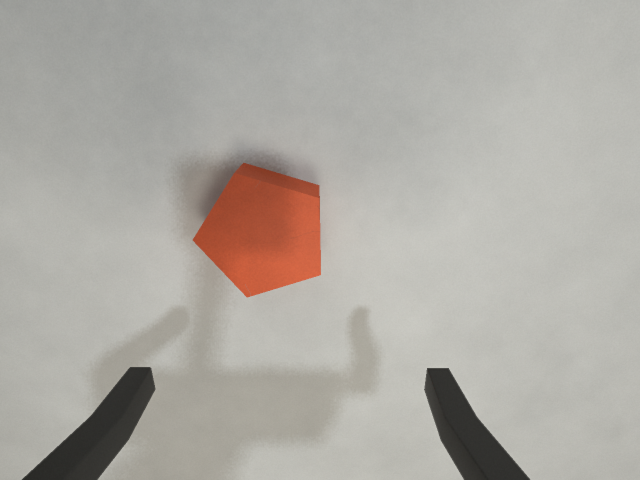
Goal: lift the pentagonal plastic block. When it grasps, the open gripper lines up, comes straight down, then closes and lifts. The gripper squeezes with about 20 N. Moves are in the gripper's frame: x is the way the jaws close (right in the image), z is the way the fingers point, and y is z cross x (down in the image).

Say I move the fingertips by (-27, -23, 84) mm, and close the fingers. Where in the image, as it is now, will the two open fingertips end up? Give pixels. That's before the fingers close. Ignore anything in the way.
(157, 219) and (332, 219)

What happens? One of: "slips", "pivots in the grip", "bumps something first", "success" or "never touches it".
success

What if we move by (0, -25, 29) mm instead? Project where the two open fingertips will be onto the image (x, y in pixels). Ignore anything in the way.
(174, 267) and (412, 267)

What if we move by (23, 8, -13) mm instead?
(218, 431) and (511, 432)
